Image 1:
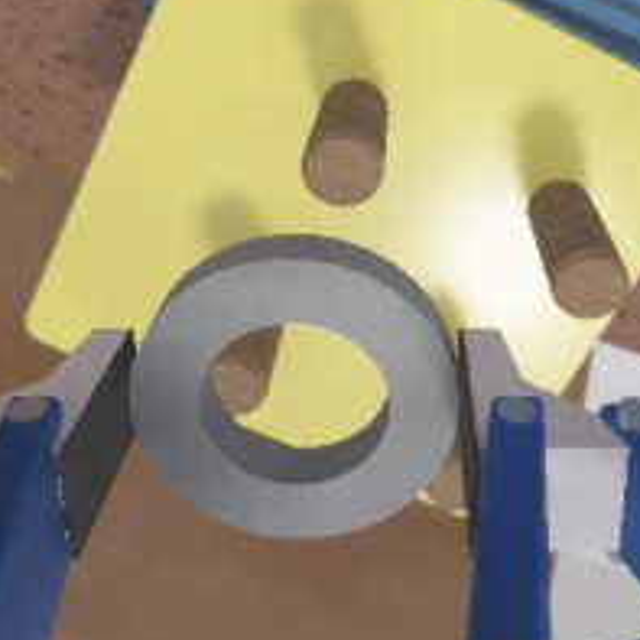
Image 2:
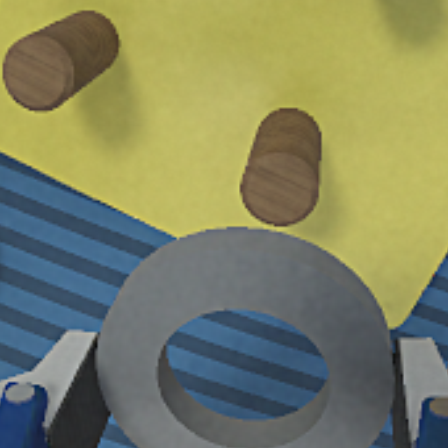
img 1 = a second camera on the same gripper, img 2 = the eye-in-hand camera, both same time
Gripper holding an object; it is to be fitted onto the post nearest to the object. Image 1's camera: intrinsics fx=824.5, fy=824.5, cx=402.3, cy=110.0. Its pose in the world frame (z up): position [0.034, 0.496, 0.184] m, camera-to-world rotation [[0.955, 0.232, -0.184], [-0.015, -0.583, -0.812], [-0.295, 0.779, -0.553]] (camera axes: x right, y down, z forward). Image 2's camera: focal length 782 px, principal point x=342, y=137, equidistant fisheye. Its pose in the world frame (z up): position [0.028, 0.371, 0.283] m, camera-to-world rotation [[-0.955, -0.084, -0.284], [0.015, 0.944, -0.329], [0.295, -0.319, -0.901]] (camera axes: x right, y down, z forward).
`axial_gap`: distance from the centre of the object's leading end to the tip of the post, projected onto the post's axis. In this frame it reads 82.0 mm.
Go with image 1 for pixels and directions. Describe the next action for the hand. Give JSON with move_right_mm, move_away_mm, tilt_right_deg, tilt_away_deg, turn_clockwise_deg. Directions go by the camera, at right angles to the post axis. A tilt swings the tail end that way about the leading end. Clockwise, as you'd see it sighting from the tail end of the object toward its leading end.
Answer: {"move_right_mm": -0.3, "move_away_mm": -1.2, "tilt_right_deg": 0, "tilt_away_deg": 1, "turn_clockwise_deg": 0}

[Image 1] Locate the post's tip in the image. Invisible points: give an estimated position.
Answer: x=341, y=171

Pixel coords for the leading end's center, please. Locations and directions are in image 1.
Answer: x=301, y=372

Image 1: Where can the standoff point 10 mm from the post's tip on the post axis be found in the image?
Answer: x=338, y=187

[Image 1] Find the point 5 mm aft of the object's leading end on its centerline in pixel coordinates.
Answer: x=297, y=392

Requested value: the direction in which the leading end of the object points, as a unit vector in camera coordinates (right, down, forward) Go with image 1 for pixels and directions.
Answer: [0.00, -0.30, 0.95]

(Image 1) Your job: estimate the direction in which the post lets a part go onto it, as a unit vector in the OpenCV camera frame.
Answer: [0.01, -0.31, 0.95]

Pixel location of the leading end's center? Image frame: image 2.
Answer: x=248, y=356

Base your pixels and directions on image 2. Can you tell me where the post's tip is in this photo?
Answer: x=279, y=192

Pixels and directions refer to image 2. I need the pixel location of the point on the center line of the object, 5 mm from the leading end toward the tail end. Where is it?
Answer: x=245, y=372

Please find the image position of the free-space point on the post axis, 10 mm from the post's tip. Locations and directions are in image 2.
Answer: x=276, y=206

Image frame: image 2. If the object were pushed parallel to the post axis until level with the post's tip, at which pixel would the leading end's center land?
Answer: x=278, y=188

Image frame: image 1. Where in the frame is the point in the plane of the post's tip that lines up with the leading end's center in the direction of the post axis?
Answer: x=342, y=176
